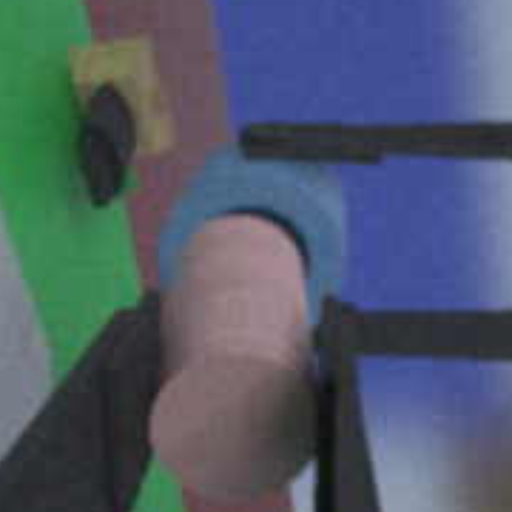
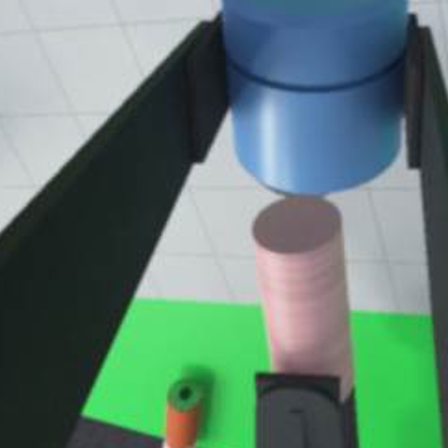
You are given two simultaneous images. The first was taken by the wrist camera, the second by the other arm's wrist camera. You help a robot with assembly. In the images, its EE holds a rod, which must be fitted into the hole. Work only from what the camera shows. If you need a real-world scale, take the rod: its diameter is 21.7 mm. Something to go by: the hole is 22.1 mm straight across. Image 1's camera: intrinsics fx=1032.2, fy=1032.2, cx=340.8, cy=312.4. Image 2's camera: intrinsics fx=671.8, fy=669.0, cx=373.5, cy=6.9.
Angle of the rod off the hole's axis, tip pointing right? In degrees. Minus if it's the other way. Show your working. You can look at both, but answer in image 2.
Tip at [297, 223]
30 mm back along its center line: [308, 317]
If it were straight, that would be at [300, 308]
The difference has a component of 7.3 px right
At about 3.89 px/mm, that's 7.3 / 3.89 = 1.9 mm
Its back end leans asin(1.9 / 30) = 4° that way, so its tip points left
Answer: -4
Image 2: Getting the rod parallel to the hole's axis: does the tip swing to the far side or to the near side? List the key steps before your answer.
Tip at [297, 223]
30 mm back along its center line: [308, 317]
If it were straight, that would be at [300, 308]
The difference has a component of 9.5 px to the near side
At about 3.28 px/mm, that's 9.5 / 3.28 = 2.9 mm
Its back end leans asin(2.9 / 30) = 6° that way, so its tip points to the far side
Answer: near side
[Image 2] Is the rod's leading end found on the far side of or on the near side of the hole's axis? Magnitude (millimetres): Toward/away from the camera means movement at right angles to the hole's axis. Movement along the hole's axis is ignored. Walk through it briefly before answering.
Image 2: tip at [297, 223], hole at [318, 137]
Image 1: tip at [239, 275], hole at [251, 262]
Let g be the gap along the axis, d the offset away from image 2's camera, and s the offset to the right in image 2
s ≈ -5.6 mm
In image 2 it looks 20.1 mm out along the axis: 0.79 g - 0.61 d - 0.01 s = 20.1
In image 1 it looks -1.4 mm across the axis (right is positive): -0.99 d + 0.1 s = -1.4
Solving: g = 26.0 mm, d = 0.8 mm
Answer: far side, 0.8 mm
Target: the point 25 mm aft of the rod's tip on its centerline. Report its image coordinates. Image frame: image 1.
[238, 338]
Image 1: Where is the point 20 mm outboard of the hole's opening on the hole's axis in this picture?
[242, 295]
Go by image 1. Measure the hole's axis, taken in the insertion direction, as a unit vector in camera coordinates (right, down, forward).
[0.00, -0.34, 0.94]
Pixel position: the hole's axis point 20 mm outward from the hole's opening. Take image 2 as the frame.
[320, 205]
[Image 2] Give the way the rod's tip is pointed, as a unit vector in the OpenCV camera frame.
[-0.05, -0.93, -0.37]
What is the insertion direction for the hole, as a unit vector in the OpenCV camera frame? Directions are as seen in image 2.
[0.02, -0.89, -0.45]
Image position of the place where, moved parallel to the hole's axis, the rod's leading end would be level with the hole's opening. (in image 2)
[293, 136]
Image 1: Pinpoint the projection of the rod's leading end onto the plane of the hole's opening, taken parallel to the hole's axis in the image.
[252, 234]
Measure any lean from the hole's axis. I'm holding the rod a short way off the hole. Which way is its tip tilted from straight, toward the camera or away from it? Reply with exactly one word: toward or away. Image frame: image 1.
toward
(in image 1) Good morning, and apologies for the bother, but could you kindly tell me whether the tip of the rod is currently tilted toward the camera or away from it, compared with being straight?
Toward
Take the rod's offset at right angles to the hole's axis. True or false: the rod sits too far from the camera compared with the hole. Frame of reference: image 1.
False
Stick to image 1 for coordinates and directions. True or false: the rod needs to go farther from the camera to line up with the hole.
True
